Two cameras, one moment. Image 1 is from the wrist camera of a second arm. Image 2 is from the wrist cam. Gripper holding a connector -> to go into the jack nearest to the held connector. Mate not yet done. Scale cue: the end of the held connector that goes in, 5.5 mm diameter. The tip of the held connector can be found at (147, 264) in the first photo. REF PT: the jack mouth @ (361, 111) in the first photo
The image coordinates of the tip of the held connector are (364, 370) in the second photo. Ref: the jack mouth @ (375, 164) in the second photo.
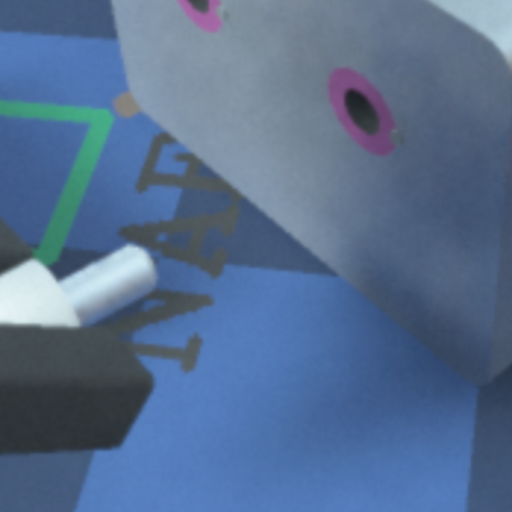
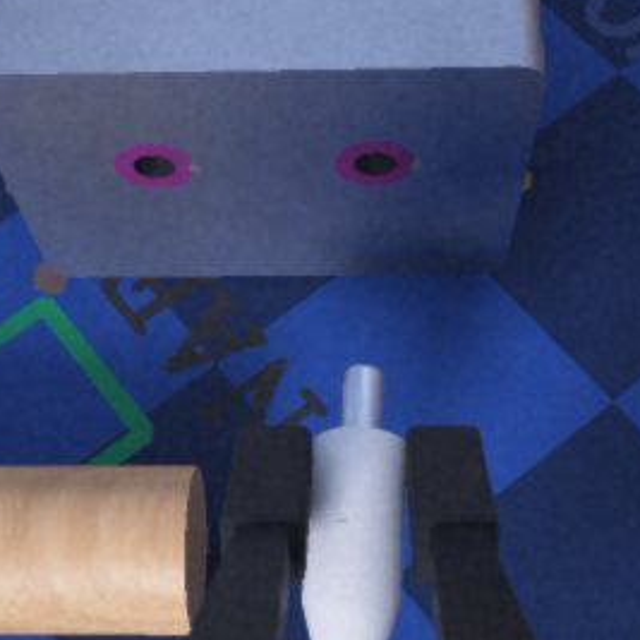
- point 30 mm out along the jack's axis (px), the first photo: (151, 249)
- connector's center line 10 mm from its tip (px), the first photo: (66, 308)
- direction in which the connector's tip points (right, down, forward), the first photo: [0.80, -0.42, 0.42]
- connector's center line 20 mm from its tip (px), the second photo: (356, 511)
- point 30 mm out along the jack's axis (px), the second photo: (377, 358)
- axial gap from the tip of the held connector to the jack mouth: 30.0 mm
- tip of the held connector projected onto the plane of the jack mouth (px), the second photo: (363, 179)
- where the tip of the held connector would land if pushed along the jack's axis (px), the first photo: (352, 129)

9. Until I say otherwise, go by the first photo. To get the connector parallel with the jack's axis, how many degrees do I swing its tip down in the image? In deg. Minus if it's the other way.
-5

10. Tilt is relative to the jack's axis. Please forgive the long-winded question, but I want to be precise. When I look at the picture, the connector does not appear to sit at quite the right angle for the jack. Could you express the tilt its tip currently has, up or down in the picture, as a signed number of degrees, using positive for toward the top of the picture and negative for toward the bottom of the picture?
-5°

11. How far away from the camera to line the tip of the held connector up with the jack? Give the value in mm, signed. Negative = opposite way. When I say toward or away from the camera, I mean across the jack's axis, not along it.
-4.2

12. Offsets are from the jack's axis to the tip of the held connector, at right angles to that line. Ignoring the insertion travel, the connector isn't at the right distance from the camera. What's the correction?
Bring it closer to the camera.
